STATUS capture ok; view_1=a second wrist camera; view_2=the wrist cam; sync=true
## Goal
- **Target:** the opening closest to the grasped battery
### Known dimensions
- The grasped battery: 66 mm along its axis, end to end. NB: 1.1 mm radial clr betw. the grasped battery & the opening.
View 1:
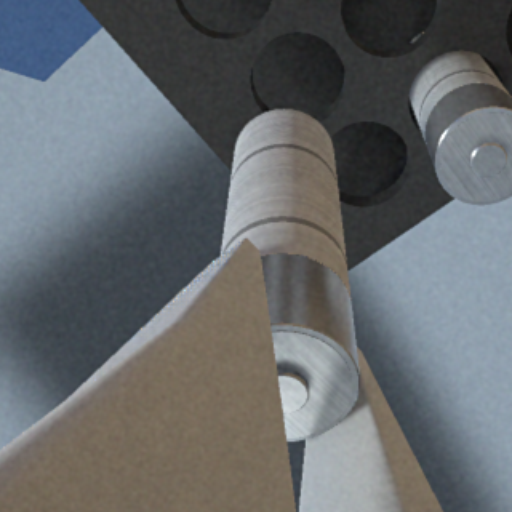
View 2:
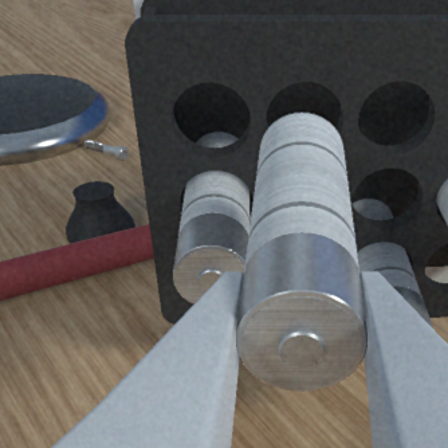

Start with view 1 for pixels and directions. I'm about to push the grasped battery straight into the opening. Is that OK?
No. Tilt the grasped battery's back end 2 deg left and 4 deg toward the camera, pivoting on its leading end. Move the grasped battery 1 mm right and 6 mm toward the camera. Then slide it straight in.
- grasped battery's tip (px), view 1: [284, 155]
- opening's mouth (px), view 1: [297, 81]
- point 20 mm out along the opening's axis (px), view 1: [296, 109]
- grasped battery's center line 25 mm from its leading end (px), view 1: [283, 221]
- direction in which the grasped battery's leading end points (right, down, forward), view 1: [0.00, -0.57, 0.82]
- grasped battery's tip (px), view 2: [301, 152]
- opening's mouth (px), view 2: [304, 120]
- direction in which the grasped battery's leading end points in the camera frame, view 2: [0.00, -0.57, 0.82]
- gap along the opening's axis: 30 mm
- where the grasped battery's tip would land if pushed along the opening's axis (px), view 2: [293, 101]
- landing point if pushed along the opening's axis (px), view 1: [289, 106]
